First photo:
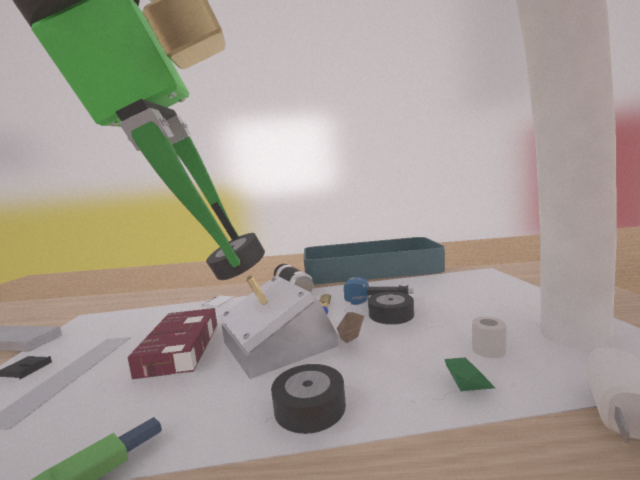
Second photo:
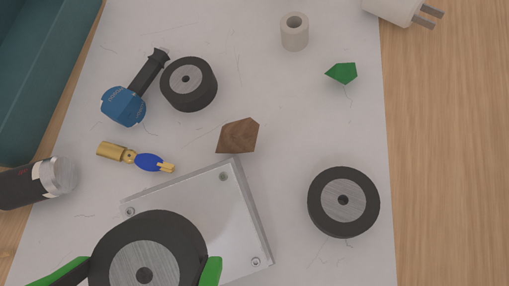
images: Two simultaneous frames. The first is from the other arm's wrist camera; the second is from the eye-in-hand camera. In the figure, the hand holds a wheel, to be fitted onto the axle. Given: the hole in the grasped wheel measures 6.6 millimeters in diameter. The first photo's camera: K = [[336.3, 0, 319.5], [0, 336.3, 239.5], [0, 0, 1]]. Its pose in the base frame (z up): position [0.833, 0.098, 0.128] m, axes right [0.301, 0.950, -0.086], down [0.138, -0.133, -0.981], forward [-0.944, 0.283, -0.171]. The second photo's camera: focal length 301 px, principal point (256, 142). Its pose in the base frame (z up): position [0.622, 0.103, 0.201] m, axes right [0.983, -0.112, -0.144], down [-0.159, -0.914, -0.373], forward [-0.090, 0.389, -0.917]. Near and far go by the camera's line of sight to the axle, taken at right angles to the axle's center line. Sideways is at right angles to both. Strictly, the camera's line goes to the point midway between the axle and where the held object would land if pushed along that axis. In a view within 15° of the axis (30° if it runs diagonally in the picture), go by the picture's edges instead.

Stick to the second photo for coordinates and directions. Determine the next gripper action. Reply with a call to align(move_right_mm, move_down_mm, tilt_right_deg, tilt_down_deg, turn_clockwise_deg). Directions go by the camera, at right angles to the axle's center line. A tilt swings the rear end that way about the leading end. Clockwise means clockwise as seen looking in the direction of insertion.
align(7.0, -1.2, 0, 0, 0)
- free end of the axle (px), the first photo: (248, 276)
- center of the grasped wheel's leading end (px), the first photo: (241, 264)
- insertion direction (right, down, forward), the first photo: [0.42, 0.84, 0.35]
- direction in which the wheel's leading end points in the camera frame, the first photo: [0.42, 0.84, 0.35]
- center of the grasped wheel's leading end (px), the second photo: (158, 258)
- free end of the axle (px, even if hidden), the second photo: (180, 248)
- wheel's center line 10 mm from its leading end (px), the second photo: (150, 268)
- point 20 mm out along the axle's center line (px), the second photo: (167, 265)
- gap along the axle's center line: 10 mm
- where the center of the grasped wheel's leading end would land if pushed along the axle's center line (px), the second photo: (165, 250)
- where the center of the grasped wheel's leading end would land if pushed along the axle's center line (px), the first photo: (247, 274)
